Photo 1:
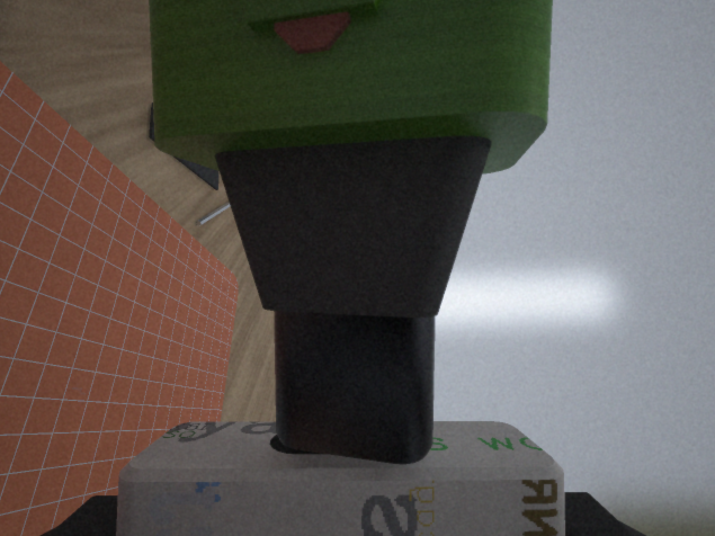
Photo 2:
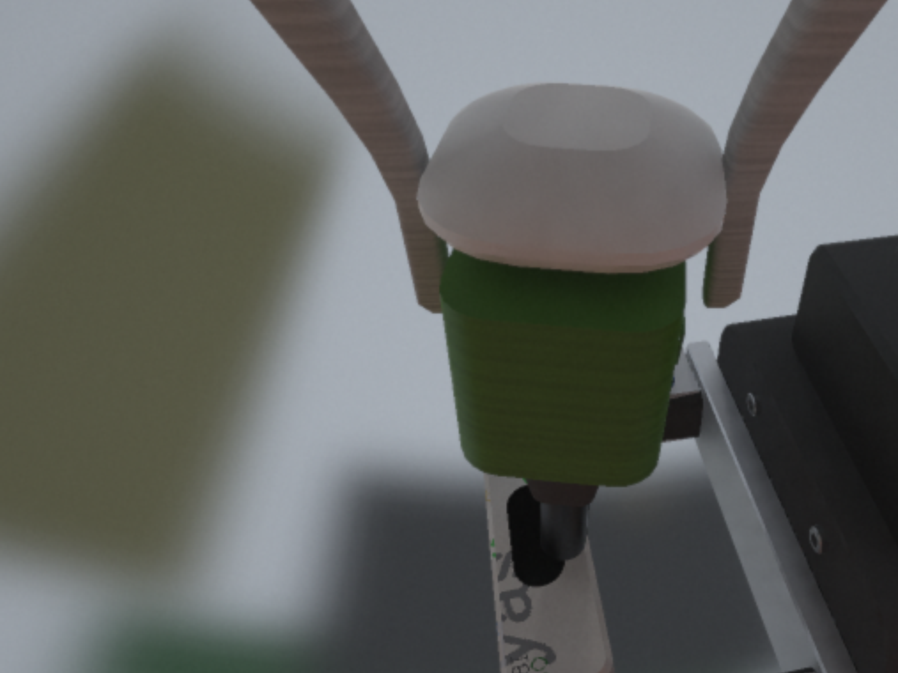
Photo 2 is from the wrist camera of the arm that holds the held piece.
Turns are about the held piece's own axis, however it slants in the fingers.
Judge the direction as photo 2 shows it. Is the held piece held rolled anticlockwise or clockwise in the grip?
clockwise
